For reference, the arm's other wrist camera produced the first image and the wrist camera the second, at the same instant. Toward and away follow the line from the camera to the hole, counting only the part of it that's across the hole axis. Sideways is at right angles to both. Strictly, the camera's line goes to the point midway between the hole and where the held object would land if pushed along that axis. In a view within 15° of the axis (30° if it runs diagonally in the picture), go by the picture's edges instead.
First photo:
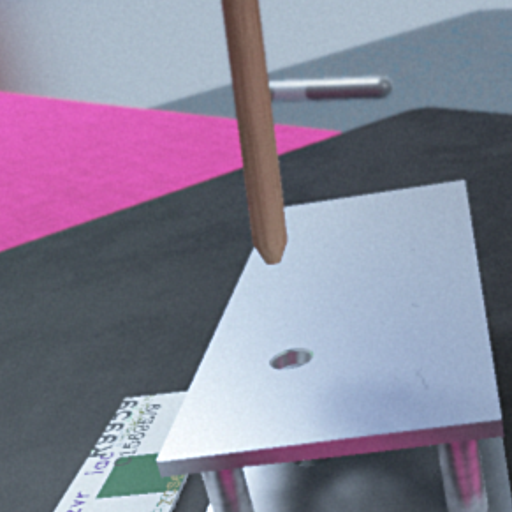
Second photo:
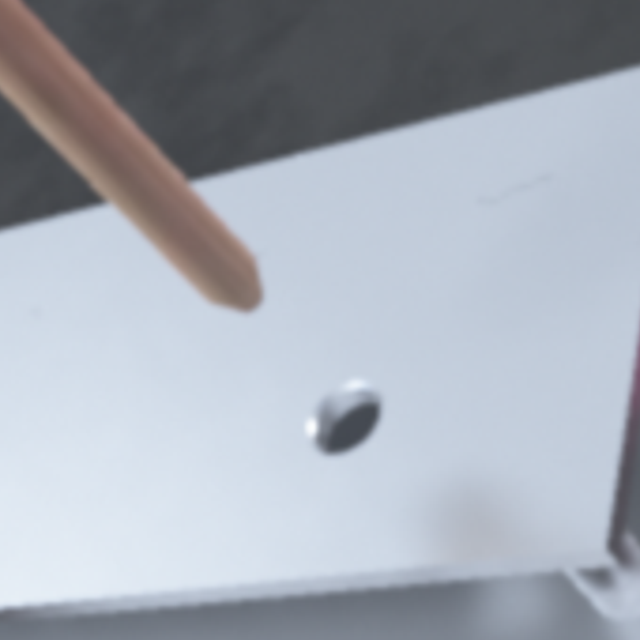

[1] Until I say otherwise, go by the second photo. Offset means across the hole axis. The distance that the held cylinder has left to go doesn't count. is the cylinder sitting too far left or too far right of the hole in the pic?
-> too far right
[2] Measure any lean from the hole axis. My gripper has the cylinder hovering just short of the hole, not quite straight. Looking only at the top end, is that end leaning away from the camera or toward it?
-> Away from the camera.
